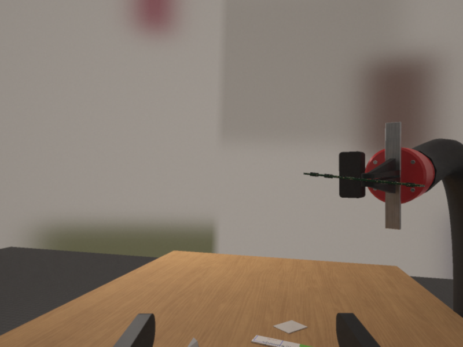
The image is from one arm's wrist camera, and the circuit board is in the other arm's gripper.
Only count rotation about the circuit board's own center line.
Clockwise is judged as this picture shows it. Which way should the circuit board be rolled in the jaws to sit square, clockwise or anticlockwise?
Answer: Anticlockwise
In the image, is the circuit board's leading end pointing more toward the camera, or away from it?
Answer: Toward
